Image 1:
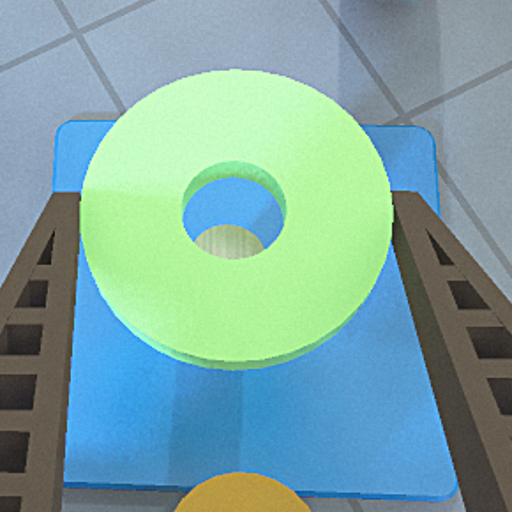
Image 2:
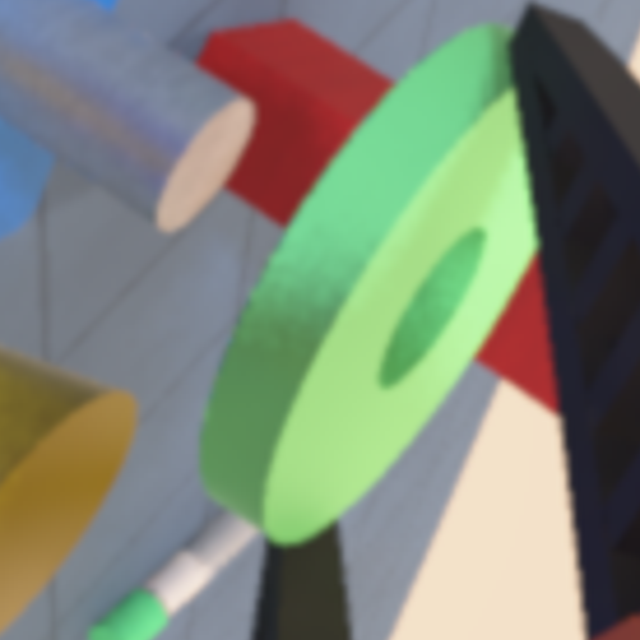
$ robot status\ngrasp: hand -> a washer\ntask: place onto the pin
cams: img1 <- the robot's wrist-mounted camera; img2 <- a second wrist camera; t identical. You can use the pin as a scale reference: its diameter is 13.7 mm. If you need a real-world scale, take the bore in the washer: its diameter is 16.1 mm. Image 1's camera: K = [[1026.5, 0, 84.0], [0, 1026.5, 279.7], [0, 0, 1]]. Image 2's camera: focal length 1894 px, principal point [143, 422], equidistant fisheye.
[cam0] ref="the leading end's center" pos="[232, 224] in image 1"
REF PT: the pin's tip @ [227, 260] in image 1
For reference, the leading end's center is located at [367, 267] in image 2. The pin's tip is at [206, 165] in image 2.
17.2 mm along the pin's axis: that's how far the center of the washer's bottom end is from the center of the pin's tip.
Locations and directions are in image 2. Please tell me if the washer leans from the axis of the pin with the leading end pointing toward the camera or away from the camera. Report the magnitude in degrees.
away, 4 deg
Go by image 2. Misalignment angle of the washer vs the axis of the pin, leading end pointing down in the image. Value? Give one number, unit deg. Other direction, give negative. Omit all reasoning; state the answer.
+2
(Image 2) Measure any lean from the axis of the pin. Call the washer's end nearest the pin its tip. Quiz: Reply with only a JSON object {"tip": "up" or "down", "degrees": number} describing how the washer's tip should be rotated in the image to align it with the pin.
{"tip": "up", "degrees": 2}
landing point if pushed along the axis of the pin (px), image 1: [223, 261]
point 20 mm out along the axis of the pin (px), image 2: [391, 291]
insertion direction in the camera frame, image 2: [-0.78, -0.57, 0.26]
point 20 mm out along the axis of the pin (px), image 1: [238, 217]
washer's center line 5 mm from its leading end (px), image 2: [415, 297]
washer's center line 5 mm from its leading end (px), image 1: [233, 213]
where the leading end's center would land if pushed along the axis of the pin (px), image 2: [208, 159]
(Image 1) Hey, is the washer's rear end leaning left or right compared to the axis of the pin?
left
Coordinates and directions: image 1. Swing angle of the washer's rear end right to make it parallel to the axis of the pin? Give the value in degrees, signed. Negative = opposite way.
+3
